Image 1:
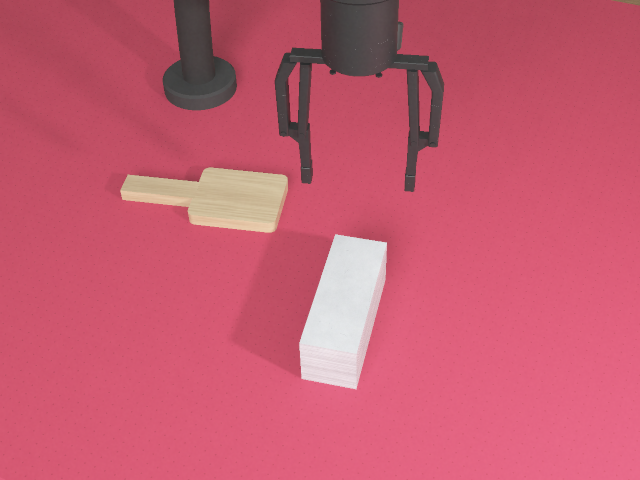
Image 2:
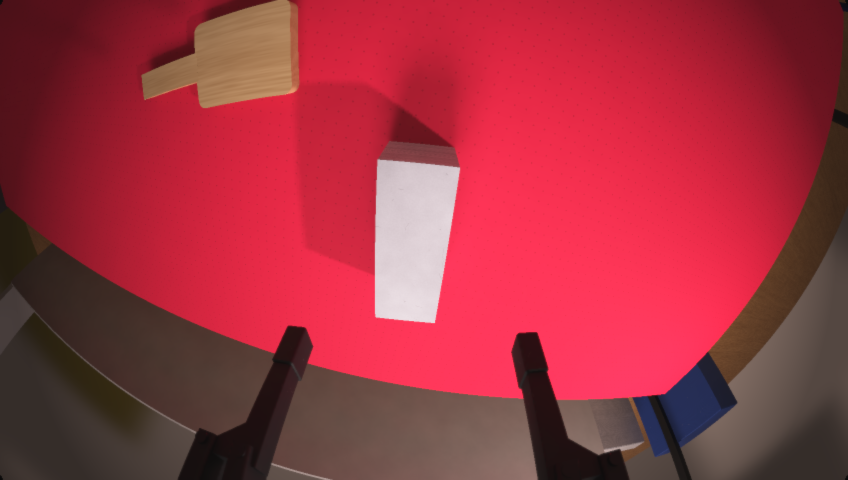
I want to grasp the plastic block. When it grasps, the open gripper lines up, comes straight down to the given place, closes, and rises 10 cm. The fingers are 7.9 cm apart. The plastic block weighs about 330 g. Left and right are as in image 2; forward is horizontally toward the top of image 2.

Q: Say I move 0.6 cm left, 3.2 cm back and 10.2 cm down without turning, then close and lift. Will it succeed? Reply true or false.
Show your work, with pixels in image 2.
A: Open fingertips: (356, 257) and (467, 259)
Their height above the table: 5.6 cm
Way in: clear.
Between the pads: nothing. They close 0.4 cm short of it.
Answer: false
